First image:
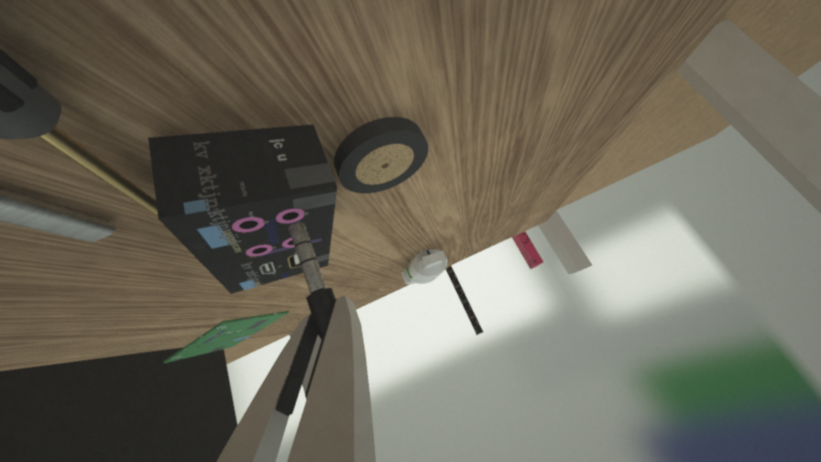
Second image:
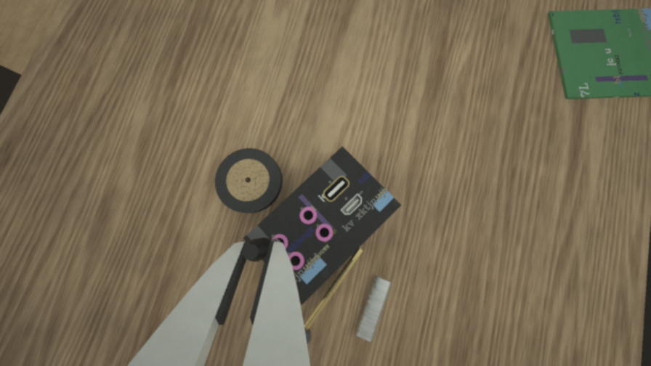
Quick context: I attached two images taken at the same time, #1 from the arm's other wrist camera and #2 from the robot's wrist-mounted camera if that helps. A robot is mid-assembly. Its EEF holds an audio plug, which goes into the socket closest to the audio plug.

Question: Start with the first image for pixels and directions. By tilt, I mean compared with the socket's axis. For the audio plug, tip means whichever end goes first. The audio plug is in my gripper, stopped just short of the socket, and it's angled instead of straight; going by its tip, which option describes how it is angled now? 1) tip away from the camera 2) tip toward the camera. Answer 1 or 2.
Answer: 2

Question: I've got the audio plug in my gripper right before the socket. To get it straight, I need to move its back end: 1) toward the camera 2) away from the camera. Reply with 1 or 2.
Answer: 1

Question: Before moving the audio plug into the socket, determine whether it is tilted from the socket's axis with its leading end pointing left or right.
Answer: left

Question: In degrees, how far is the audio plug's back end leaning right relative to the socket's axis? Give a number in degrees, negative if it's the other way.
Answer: 2

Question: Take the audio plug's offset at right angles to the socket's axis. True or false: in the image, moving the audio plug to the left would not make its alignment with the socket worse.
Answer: True
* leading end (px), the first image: x=296, y=224
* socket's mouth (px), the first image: x=290, y=216
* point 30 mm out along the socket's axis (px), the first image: x=310, y=282
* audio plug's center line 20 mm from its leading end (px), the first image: x=311, y=269
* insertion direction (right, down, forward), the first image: [-0.39, -0.86, 0.32]
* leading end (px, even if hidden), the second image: x=275, y=243
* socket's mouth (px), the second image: x=279, y=242
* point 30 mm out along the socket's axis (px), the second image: x=267, y=249
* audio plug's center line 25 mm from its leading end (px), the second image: x=266, y=246
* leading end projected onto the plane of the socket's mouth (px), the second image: x=277, y=242
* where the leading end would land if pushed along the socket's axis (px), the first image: x=292, y=214
